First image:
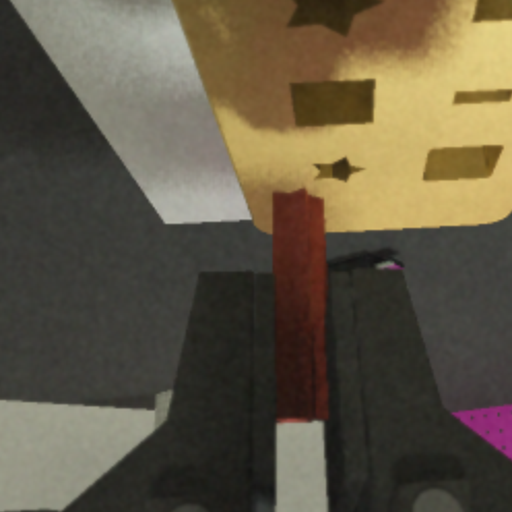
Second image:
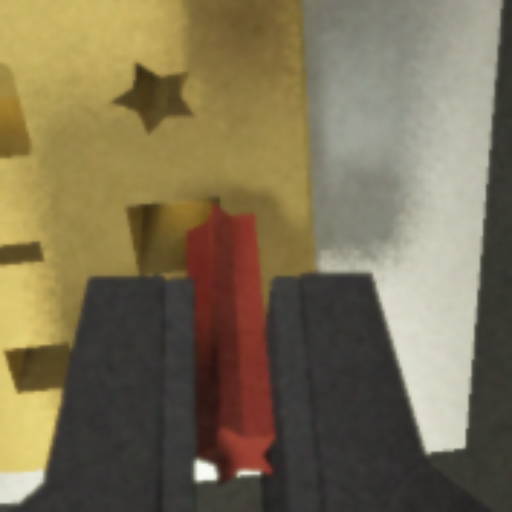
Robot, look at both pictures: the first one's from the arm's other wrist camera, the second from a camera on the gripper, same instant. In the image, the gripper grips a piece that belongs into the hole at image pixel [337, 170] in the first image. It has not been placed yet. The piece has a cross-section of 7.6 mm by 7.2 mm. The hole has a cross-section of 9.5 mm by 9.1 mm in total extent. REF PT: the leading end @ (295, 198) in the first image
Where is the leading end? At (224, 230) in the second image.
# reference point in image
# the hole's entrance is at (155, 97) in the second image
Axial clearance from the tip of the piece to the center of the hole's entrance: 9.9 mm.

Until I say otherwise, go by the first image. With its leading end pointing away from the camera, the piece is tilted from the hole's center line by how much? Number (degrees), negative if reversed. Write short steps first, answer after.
If it were straight, the piece would be seen about 66° from end-on
It's seen about 66° from end-on
Its tail end leans 66 - 66 = 0°
=> 0

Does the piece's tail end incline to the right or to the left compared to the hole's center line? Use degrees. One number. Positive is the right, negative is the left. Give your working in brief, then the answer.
Leading end at (295, 198)
20 mm back along its center line: (299, 342)
If it were straight, that would be at (298, 342)
The difference has a component of 0.8 px to the right
At about 7.89 px/mm, that's 0.8 / 7.89 = 0.1 mm
Its tail end leans asin(0.1 / 20) = 0° that way
=> 0

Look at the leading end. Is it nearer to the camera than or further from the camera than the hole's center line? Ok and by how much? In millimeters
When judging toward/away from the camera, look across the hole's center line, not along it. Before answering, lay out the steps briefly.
The first image: leading end at (295, 198), hole at (337, 170)
The second image: leading end at (224, 230), hole at (155, 97)
Let g be the gap along the axis, d the offset away from the first image's camera, and s the offset to the right in the first image
s ≈ -6.5 mm
In the first image it looks 3.6 mm out along the axis: 0.89 g + 0.45 d + 0.02 s = 3.6
In the second image it looks 14.0 mm out along the axis: 0.51 g - 0.85 d + 0.13 s = 14.0
Solving: g = 10.0 mm, d = -11.5 mm
=> nearer, 11.5 mm

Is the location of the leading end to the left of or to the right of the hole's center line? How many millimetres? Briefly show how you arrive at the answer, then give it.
Leading end at (295, 198), hole at (337, 170)
Gap along the axis ≈ 9.9 mm
Pushed straight in, it lands at (294, 137)
Its miss has a component of 41.5 px to the left
Scale that way ≈ 6.4 px/mm
Offset = 41.5 / 6.4 = 6.5 mm
=> left, 6.5 mm
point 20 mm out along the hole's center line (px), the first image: (343, 289)
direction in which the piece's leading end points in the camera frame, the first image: [-0.06, -0.89, 0.45]
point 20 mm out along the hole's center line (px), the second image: (149, 207)
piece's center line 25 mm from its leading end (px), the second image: (233, 414)
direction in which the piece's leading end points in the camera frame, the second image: [-0.10, -0.54, 0.83]
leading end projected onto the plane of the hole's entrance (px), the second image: (221, 177)
